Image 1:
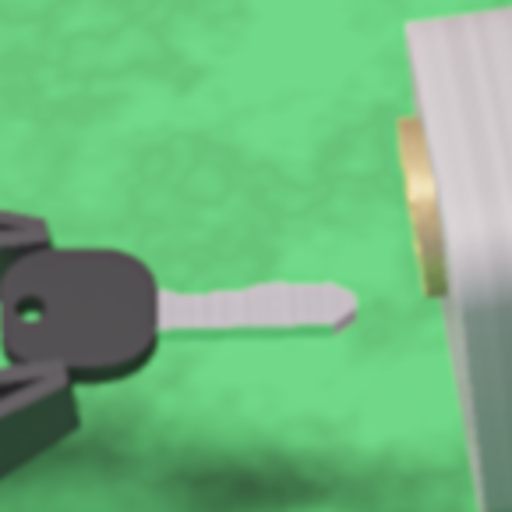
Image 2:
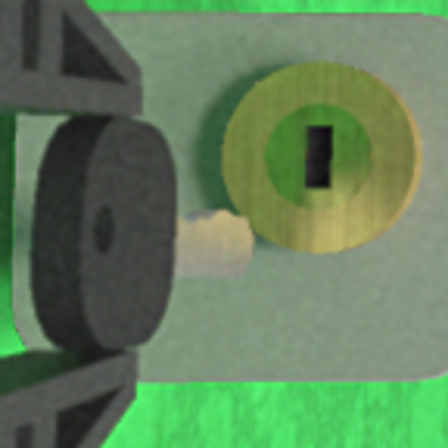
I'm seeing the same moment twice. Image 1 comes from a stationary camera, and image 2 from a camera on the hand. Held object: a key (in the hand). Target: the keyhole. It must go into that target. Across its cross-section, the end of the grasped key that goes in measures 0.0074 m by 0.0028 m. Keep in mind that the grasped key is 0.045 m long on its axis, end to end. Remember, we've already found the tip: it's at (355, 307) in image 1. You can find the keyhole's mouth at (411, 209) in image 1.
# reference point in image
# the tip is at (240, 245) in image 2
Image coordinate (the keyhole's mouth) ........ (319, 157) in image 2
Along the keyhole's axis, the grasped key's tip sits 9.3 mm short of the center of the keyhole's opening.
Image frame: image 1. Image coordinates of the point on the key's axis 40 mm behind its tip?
(42, 316)
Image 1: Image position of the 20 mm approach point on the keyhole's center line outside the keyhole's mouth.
(259, 232)
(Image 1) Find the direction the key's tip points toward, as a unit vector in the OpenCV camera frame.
[0.98, -0.03, 0.20]
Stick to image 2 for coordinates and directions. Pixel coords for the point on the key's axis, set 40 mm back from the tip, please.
(87, 230)
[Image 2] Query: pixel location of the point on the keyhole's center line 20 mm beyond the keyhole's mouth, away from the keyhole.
(250, 152)
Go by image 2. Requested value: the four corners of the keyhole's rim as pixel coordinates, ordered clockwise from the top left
(306, 125), (332, 125), (331, 188), (305, 188)
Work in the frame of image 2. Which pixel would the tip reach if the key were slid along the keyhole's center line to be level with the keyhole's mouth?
(272, 241)
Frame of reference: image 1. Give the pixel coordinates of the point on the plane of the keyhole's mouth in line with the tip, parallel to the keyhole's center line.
(426, 296)
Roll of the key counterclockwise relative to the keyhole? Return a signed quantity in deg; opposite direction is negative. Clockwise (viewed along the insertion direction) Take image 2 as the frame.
0
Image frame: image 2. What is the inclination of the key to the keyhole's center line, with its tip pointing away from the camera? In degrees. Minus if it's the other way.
6
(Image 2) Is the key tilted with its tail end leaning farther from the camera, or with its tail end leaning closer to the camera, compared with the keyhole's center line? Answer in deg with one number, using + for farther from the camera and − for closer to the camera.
-6
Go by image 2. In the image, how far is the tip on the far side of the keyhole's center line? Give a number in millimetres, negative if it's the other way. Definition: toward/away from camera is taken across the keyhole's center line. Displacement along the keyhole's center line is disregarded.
6
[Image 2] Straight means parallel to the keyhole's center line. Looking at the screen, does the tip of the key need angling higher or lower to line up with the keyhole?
Higher
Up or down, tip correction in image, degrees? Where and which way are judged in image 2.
Up 4°
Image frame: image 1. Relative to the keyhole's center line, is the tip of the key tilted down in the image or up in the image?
down
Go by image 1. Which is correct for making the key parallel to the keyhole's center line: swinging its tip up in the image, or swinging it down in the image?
up
